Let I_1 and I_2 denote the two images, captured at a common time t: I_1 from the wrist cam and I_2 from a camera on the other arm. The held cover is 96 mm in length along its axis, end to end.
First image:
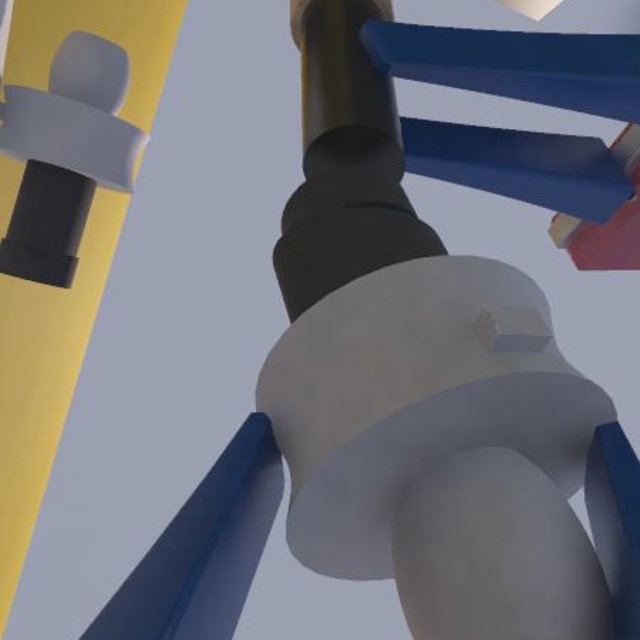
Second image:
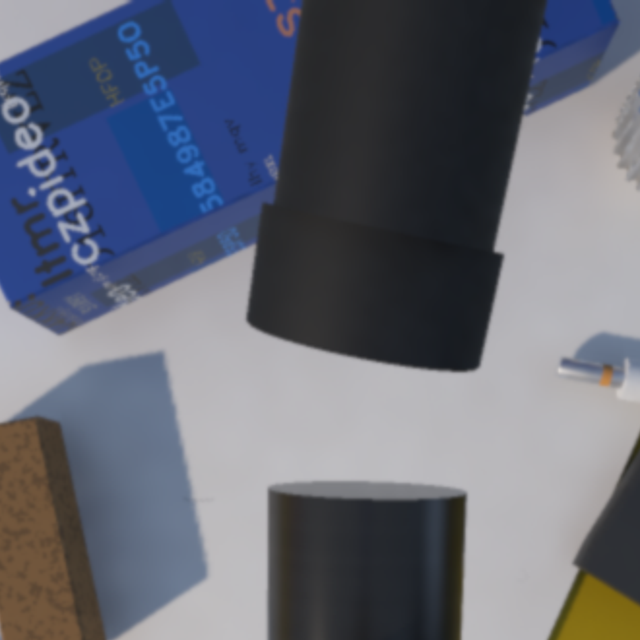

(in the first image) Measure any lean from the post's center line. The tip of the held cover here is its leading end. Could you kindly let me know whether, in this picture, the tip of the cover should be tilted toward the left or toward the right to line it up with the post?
The tip should be tilted toward the right.
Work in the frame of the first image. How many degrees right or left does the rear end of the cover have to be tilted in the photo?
13° left.
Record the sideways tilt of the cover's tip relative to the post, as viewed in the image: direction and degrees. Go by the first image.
Left, 13°
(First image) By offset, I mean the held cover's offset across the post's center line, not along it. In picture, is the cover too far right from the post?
No
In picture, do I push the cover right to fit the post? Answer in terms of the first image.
Yes
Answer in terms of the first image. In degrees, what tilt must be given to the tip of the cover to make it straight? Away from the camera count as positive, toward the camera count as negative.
-5°
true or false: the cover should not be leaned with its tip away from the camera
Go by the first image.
true
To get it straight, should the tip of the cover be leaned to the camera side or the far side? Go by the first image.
Lean it 5° to the camera side.
